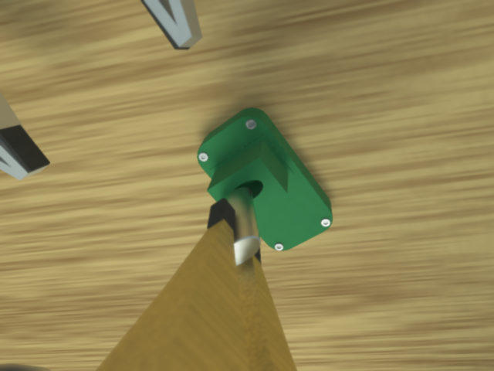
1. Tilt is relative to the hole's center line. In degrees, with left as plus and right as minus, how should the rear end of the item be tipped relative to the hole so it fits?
+8°
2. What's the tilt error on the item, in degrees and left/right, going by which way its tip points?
8° left
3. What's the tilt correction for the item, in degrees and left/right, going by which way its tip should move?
8° right
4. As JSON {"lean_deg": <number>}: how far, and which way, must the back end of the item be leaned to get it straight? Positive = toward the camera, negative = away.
{"lean_deg": -10}
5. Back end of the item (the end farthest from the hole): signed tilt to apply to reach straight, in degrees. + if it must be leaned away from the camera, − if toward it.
10°
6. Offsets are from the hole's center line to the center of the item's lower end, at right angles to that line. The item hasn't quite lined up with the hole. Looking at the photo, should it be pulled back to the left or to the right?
It should be pulled back to the right.
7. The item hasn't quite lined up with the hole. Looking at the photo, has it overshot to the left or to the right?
It has overshot to the left.
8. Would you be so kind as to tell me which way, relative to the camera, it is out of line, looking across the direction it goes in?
Away from the camera
